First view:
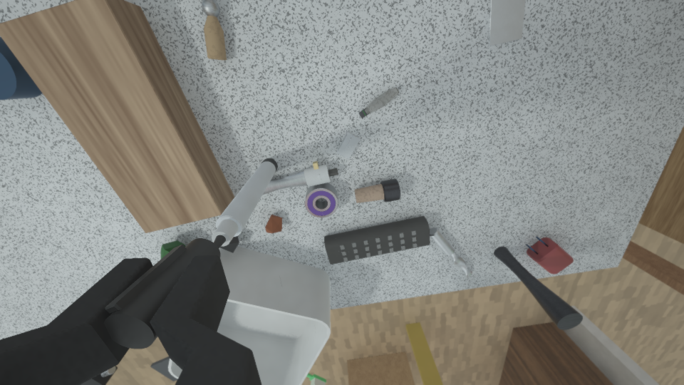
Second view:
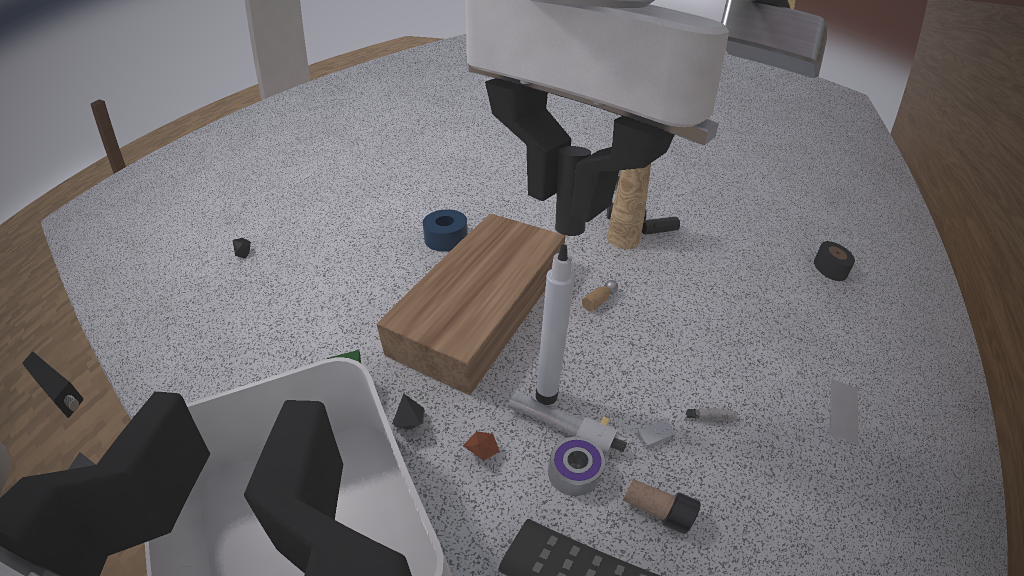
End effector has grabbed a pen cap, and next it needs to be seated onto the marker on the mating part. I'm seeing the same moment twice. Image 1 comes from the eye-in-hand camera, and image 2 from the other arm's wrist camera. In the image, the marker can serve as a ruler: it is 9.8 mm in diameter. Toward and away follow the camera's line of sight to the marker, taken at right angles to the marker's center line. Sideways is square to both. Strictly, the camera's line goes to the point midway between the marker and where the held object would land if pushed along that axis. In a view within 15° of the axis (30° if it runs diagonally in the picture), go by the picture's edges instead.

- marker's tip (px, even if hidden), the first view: [214, 248]
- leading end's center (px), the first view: [204, 251]
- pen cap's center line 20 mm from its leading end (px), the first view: [172, 285]
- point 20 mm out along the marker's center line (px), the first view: [193, 280]
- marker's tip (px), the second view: [563, 246]
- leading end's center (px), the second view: [570, 229]
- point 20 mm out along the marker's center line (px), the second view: [567, 209]
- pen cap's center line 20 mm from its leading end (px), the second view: [572, 189]
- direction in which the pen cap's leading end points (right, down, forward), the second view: [0.00, 0.82, 0.57]
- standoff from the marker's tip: 7.4 mm
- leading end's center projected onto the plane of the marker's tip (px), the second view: [568, 242]
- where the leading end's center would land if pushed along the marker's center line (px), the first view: [212, 241]

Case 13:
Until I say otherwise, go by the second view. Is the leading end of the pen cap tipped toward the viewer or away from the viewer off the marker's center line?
toward

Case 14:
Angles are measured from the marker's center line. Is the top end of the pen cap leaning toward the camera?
No

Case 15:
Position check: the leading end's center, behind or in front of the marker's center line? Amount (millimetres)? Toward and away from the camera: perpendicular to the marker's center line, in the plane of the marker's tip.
3.6 mm behind

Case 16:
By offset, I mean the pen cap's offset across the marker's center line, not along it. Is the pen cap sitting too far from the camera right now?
Yes

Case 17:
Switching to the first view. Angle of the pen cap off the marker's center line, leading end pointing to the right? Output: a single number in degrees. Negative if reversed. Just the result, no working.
6

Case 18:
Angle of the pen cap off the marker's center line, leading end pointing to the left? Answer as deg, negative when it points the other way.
-6

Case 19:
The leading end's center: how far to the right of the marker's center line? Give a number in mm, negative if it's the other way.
-2.7

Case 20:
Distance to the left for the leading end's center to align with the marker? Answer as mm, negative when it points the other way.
-2.7
